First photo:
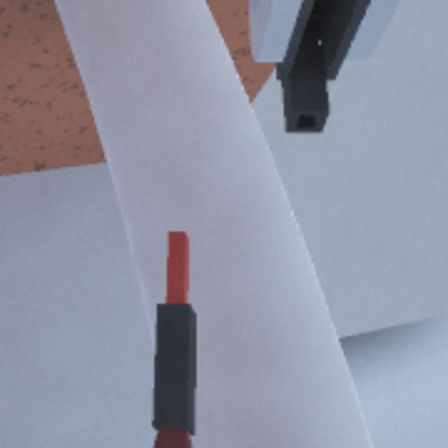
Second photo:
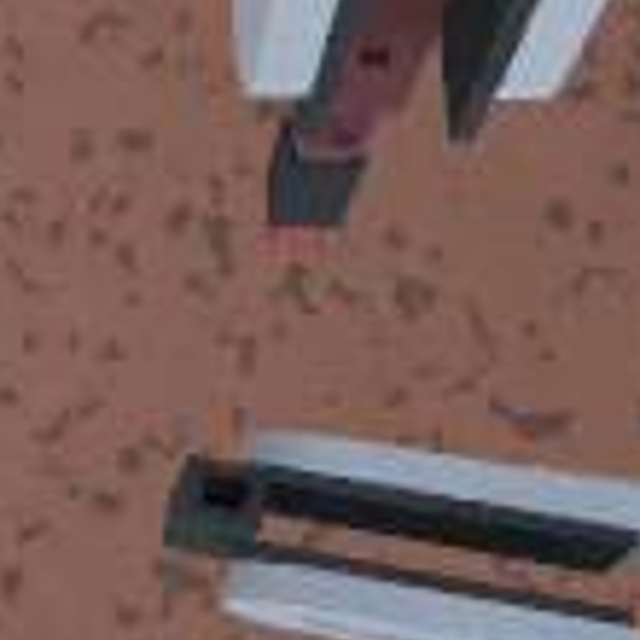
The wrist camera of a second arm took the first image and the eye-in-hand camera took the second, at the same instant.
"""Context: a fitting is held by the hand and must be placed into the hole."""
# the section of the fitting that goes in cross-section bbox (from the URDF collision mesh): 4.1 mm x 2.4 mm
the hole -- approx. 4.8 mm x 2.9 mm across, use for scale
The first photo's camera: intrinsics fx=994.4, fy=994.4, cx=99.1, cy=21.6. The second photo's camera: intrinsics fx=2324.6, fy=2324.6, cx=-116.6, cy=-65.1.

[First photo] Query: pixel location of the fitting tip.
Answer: (179, 235)
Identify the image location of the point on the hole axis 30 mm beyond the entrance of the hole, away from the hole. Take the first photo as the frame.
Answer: (327, 322)
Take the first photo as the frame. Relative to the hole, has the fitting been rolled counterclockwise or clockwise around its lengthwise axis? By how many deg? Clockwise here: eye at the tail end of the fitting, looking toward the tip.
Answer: Can't tell exactly from this view: somewhere between 4 deg counterclockwise and 35 deg counterclockwise. A closer look or another angle would help.
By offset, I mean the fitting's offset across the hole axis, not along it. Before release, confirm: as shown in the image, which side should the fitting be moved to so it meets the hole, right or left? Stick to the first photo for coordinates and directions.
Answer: Right
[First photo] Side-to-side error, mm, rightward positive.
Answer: -19.5 mm
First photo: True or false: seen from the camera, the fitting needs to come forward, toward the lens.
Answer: False
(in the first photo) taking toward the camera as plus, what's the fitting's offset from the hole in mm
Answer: +3.4 mm
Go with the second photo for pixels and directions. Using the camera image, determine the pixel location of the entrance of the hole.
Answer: (224, 492)
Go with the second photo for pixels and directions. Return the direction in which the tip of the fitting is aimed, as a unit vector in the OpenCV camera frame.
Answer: [0.05, 0.42, 0.91]
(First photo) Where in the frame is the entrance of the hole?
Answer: (307, 122)
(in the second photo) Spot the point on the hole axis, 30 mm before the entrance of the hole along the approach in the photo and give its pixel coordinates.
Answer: (261, 435)
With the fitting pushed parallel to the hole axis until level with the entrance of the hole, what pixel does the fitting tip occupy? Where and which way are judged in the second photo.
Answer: (265, 287)
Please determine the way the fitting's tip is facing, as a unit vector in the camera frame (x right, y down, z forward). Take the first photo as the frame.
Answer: [0.07, -0.86, 0.51]
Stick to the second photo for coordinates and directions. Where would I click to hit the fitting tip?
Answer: (289, 238)
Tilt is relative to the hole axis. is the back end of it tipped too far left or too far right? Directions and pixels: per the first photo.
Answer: left
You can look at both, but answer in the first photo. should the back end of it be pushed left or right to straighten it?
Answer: right
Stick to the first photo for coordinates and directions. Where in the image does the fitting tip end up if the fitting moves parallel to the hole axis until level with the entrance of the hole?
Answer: (176, 118)
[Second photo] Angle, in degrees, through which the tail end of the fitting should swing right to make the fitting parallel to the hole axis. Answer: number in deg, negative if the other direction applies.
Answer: 1
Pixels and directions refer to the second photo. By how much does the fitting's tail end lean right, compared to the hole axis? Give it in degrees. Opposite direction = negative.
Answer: -1
